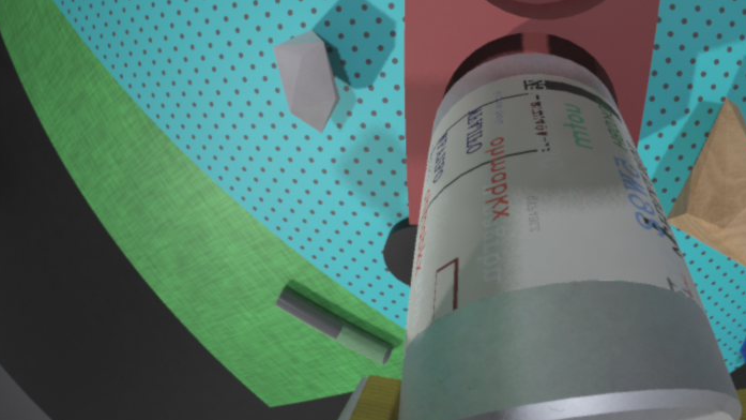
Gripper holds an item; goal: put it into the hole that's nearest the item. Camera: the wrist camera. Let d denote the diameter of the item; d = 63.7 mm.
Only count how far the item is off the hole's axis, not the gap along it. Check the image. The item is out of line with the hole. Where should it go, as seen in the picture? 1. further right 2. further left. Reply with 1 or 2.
1
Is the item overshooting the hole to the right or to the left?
left
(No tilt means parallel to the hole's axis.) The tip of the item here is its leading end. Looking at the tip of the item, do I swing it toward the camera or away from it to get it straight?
Away
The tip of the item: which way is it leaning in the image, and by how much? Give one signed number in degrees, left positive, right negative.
2°
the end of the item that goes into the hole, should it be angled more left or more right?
right
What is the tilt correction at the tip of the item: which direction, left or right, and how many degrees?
Right, 2°
